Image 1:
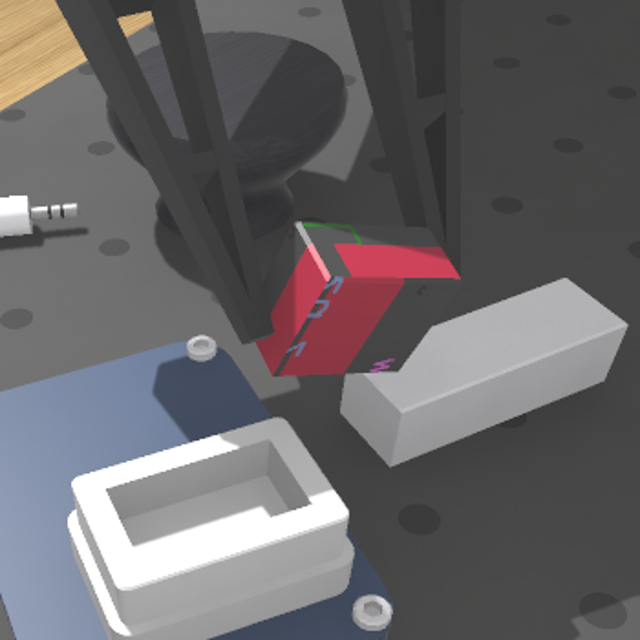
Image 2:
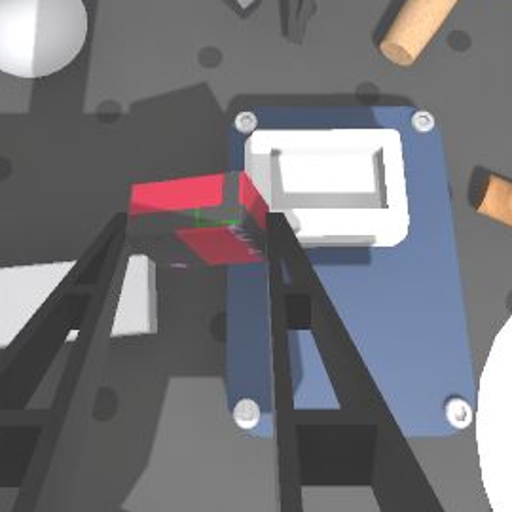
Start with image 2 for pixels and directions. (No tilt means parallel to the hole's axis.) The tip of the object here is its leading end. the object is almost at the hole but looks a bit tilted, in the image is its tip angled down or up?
its tip is angled down.
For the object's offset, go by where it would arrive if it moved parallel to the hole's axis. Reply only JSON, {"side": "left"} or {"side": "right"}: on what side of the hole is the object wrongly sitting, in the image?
{"side": "left"}
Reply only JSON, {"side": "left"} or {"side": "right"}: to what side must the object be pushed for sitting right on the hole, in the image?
{"side": "right"}
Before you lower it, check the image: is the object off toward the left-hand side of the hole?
Yes
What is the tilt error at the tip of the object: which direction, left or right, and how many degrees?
Right, 17.7°
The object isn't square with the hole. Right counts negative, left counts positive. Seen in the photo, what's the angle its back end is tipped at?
17.7°
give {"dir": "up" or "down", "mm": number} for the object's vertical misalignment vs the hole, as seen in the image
{"dir": "down", "mm": 18}
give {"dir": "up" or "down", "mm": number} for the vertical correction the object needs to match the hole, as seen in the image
{"dir": "up", "mm": 18}
